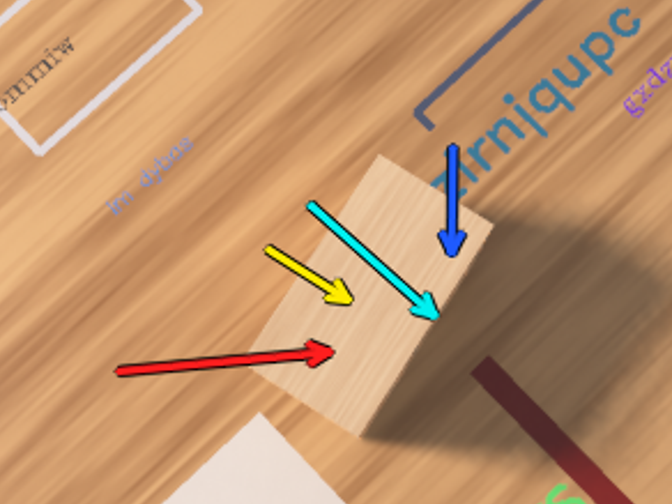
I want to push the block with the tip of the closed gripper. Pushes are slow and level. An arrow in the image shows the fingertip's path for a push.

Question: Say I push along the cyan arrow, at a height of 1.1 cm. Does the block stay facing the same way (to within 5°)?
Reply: No.
